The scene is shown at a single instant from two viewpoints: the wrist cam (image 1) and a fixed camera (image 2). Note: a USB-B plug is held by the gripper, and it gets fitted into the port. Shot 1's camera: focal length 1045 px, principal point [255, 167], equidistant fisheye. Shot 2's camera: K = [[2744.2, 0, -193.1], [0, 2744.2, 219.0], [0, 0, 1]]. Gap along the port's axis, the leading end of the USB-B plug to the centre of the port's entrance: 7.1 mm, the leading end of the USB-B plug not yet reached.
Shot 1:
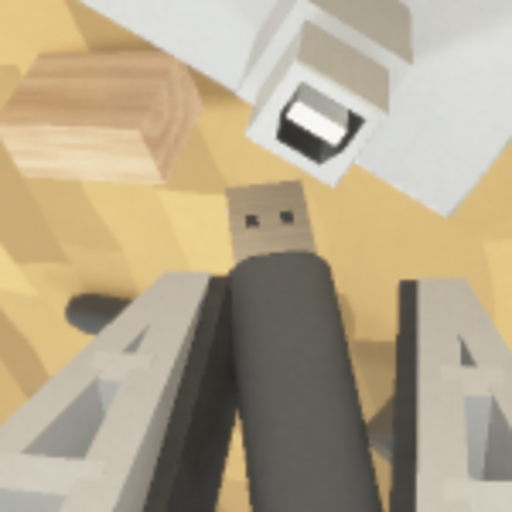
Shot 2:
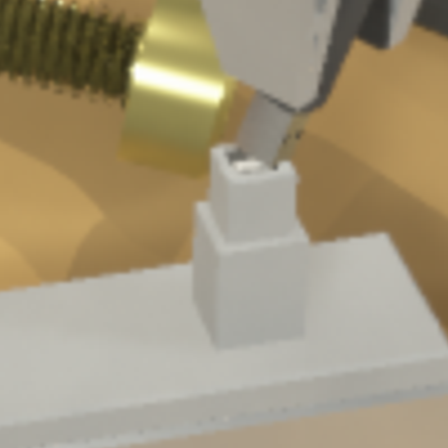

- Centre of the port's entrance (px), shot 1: [315, 126]
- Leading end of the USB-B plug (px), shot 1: [264, 207]
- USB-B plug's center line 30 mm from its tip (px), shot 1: [303, 439]
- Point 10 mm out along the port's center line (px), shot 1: [309, 169]
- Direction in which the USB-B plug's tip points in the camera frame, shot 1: [-0.10, -0.64, 0.76]
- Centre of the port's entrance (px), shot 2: [253, 159]
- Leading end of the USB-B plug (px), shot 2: [263, 152]
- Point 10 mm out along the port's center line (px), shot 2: [255, 110]
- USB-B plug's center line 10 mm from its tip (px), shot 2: [284, 103]
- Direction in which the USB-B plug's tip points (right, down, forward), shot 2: [-0.24, 0.77, 0.59]
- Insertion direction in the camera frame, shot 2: [0.07, 0.80, 0.59]
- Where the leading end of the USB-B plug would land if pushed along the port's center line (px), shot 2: [262, 187]
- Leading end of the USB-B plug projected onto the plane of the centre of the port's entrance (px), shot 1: [271, 176]

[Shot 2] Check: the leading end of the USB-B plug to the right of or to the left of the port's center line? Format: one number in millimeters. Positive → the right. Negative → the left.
1.7

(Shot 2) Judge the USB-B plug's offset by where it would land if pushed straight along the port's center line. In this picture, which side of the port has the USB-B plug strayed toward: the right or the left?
It has strayed toward the right.

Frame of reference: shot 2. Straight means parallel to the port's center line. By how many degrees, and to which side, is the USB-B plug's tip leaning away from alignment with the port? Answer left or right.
18 degrees, left

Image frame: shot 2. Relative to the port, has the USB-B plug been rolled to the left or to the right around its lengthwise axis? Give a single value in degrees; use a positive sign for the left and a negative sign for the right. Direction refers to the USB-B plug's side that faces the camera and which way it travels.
-34

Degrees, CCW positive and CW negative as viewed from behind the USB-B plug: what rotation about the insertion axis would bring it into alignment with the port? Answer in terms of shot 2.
-34°

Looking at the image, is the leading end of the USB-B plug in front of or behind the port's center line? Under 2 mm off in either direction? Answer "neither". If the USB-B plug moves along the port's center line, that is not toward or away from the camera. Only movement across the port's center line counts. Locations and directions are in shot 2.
In front

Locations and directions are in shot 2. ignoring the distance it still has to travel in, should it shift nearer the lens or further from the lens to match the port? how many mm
further from the lens, 7.8 mm

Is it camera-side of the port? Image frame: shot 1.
No.

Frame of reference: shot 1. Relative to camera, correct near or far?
Near
